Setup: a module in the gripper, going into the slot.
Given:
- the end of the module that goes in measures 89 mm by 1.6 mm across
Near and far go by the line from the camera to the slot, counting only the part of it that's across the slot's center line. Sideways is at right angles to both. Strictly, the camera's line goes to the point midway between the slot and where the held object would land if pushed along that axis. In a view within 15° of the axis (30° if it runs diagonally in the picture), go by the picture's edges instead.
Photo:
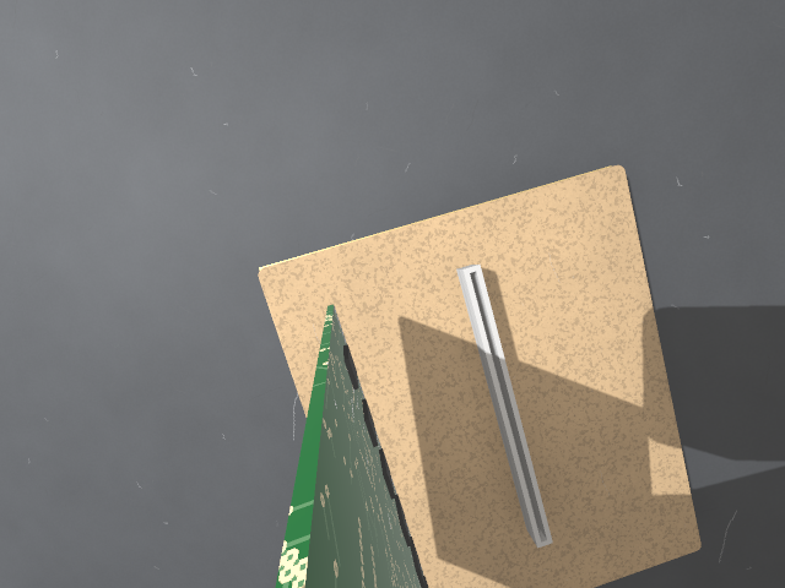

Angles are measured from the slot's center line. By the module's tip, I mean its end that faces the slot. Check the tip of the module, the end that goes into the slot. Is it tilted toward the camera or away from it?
Toward the camera
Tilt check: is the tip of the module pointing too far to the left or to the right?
left
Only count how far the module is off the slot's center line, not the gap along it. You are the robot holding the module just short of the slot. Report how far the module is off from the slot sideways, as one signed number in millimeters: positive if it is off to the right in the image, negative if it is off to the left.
-39 mm
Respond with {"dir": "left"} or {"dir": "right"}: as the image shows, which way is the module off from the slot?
{"dir": "left"}
